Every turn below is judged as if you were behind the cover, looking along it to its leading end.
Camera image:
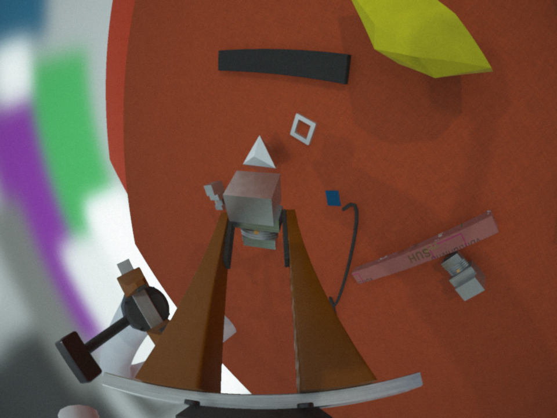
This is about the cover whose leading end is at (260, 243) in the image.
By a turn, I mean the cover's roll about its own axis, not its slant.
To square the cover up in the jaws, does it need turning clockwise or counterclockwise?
Counterclockwise
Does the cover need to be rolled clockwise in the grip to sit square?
No
